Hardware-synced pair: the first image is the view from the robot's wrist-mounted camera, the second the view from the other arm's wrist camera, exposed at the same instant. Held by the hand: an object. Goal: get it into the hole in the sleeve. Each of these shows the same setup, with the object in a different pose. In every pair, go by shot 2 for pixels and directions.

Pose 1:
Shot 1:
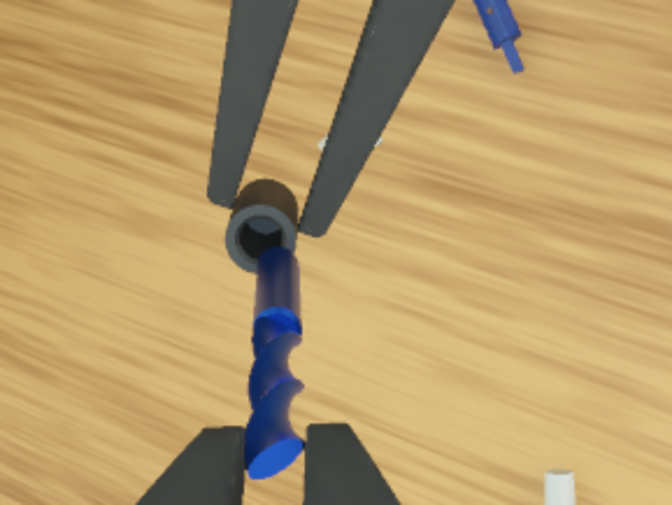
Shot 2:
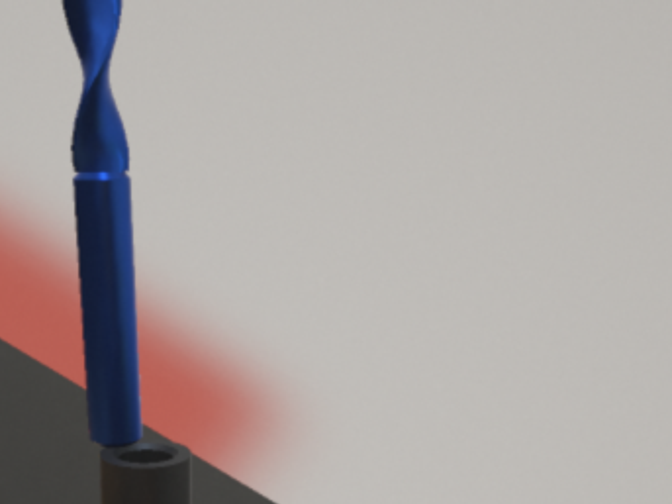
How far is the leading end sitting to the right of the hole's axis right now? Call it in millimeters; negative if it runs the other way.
-5
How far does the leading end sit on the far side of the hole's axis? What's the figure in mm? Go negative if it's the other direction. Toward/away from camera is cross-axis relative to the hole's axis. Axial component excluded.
5

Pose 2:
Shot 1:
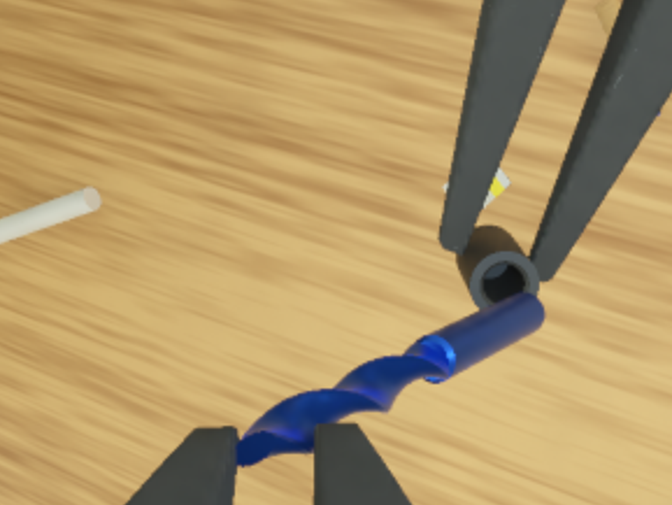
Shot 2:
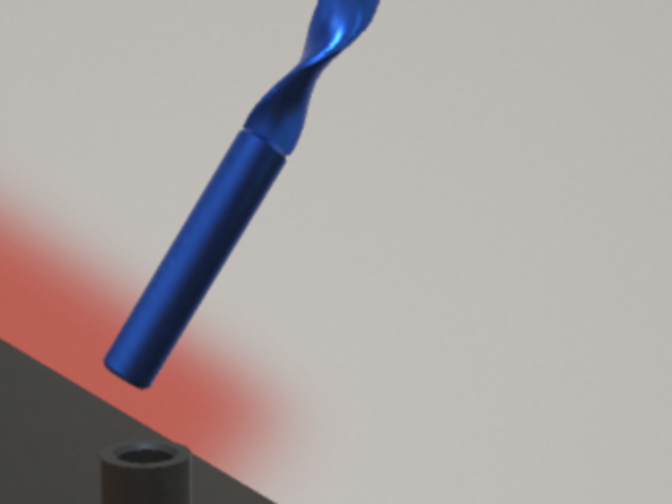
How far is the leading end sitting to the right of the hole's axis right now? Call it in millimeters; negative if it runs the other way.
-4
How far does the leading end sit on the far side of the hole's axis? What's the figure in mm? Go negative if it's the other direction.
2

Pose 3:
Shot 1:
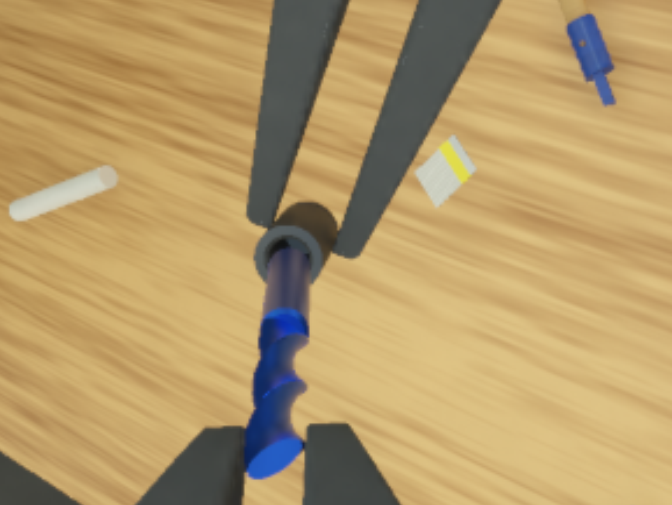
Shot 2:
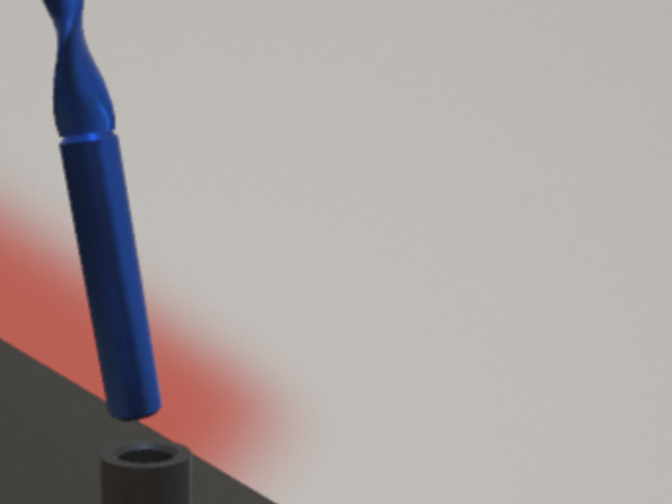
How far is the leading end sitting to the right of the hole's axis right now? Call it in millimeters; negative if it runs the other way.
-2
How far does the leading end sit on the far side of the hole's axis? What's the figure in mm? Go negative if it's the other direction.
0

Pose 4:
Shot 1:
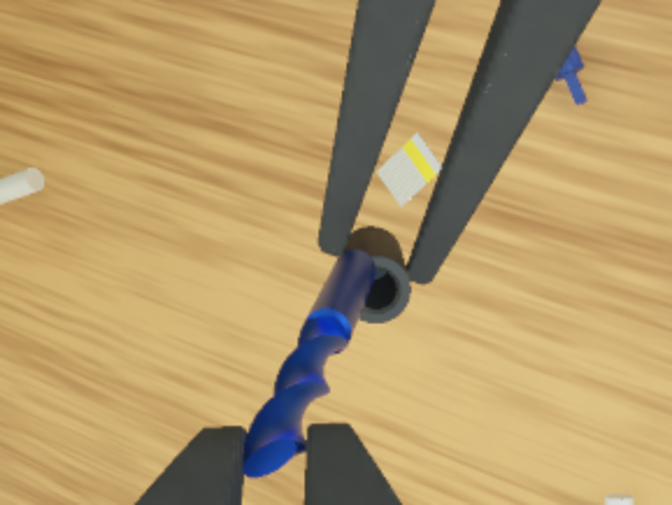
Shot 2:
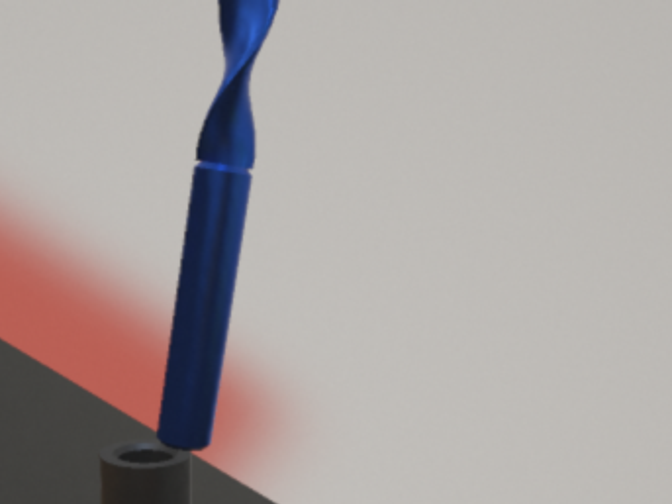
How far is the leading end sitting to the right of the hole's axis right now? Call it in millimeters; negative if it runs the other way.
7
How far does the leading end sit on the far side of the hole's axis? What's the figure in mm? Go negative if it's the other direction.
-4

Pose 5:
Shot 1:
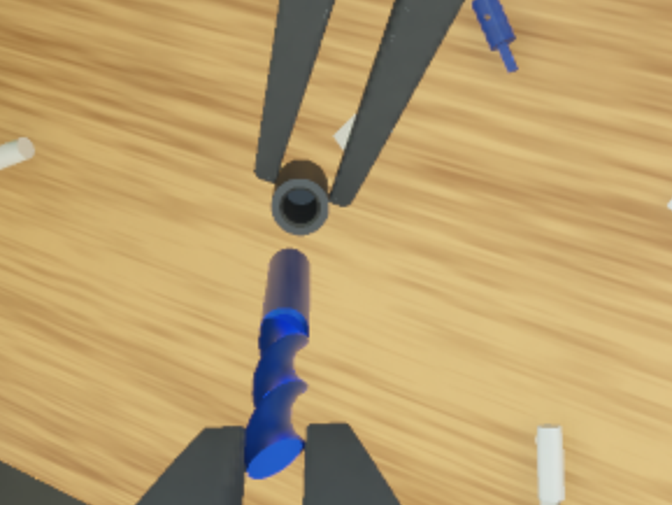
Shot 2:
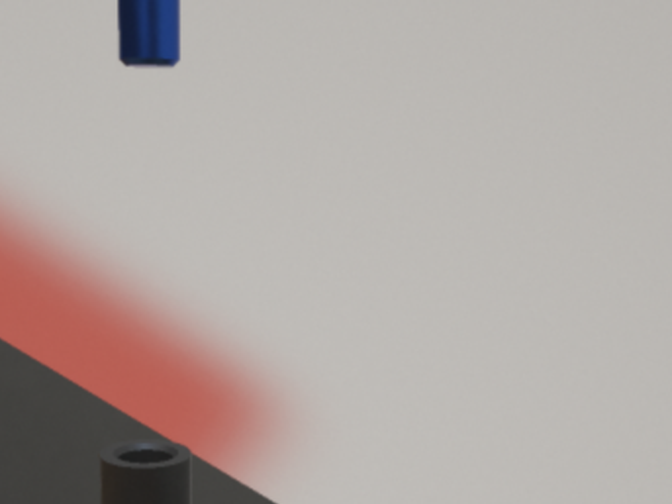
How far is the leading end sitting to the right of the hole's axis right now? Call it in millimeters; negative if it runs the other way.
2
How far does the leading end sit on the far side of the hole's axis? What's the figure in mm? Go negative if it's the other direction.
0

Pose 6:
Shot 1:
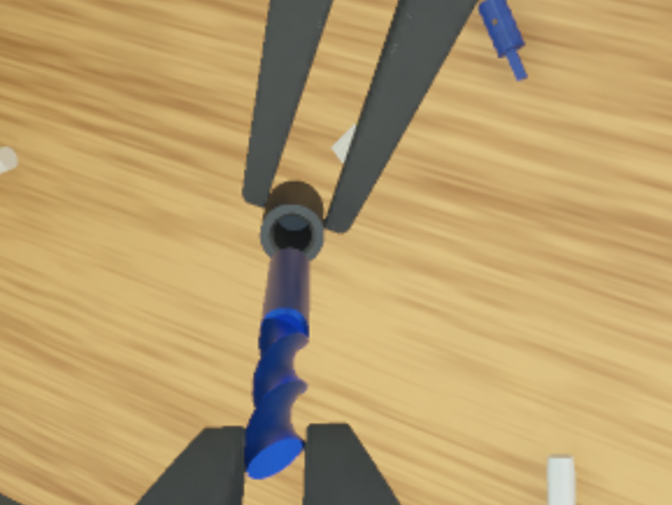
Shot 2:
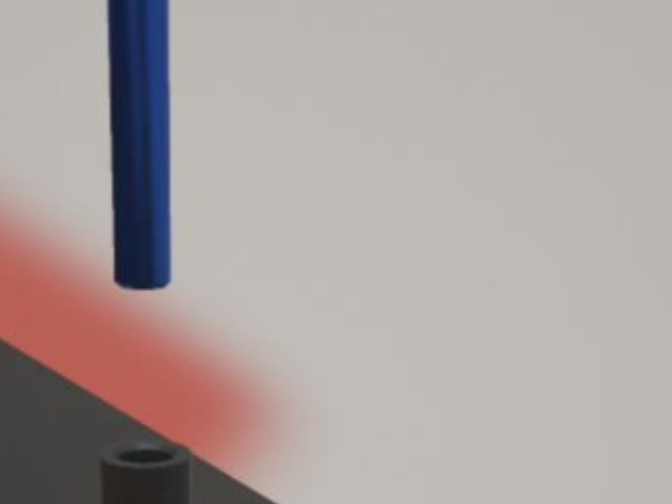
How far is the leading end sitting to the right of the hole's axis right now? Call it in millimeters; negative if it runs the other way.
0
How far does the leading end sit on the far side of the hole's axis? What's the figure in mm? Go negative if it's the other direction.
0
